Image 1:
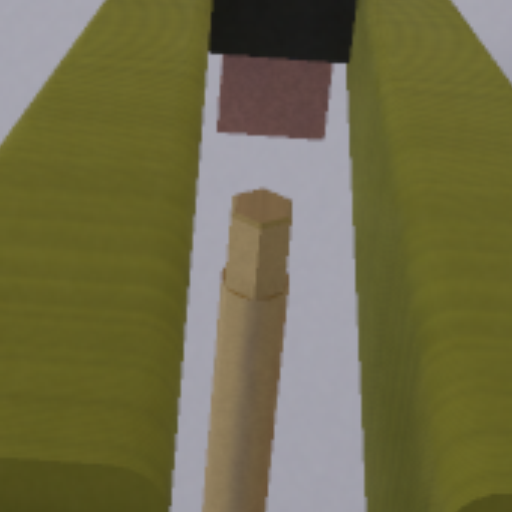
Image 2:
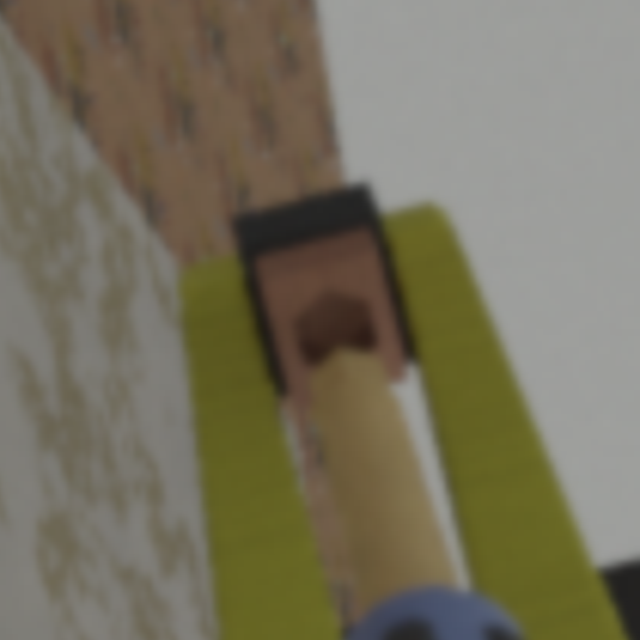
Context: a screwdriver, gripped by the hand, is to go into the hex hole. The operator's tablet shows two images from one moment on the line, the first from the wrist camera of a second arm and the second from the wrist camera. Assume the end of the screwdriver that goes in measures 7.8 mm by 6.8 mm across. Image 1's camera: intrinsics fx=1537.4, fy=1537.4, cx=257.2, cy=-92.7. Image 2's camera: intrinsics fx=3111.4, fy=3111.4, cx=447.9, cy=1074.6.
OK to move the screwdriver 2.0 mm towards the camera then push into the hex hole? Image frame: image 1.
No. That move goes the wrong way. Swing the screwdriver's back end 2 degrees away from the camera, pivoting on its tip. Turn it 2 degrees clockwise, as seen from its back end. Shift the screwdriver 2.0 mm away from the camera. Then push it straight in.
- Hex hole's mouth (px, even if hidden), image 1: (270, 103)
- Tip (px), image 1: (262, 205)
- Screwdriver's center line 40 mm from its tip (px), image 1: (237, 477)
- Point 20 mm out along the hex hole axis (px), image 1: (256, 249)
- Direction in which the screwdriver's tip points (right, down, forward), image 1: [0.08, -0.91, -0.41]
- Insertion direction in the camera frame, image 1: [0.08, -0.89, -0.44]
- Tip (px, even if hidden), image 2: (350, 387)
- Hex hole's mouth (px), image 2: (335, 332)
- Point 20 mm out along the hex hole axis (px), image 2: (353, 388)
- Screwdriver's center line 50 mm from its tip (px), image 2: (405, 581)
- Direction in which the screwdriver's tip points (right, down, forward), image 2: [-0.11, -0.49, 0.86]
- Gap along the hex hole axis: 12.2 mm
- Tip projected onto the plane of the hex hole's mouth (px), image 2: (340, 352)
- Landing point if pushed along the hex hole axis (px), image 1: (271, 113)
